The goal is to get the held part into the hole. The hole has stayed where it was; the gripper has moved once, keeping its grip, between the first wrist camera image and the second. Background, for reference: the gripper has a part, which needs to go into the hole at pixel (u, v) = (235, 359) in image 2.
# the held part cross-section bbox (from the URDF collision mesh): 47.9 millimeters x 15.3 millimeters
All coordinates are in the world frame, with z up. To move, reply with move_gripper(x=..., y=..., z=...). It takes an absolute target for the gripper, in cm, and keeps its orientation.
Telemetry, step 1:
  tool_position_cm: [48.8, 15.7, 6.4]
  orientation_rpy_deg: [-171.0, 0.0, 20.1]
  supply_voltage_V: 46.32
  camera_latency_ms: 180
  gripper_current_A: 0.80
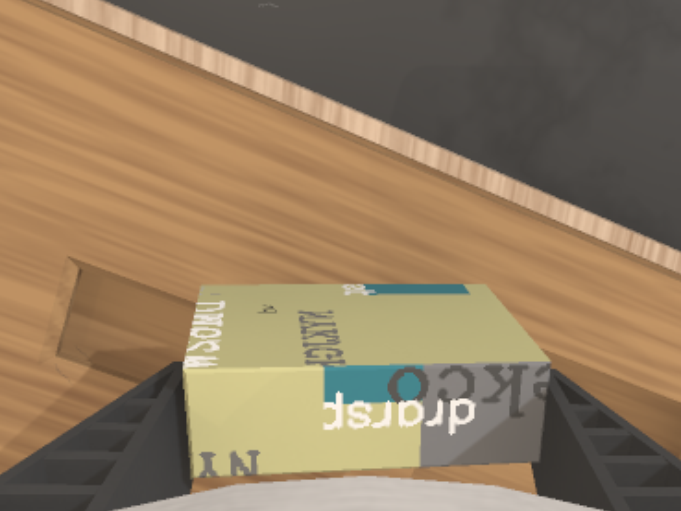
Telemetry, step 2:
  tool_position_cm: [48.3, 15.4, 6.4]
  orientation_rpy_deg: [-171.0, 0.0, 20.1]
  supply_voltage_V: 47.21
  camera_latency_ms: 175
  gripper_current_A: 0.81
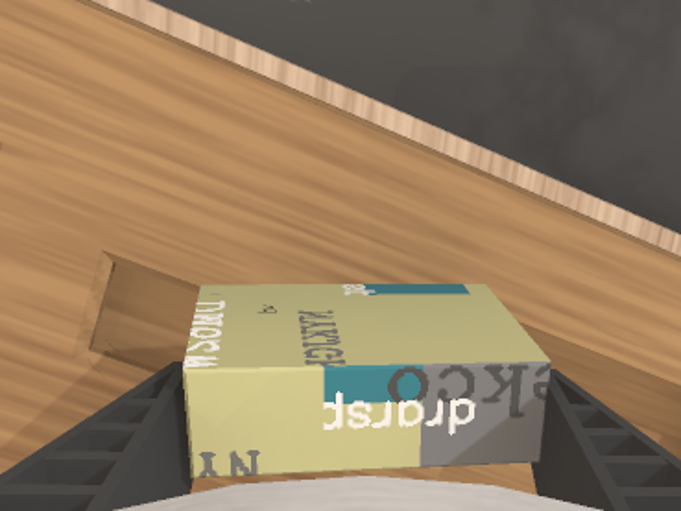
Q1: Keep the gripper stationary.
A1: move_gripper(x=48.3, y=15.4, z=6.4)
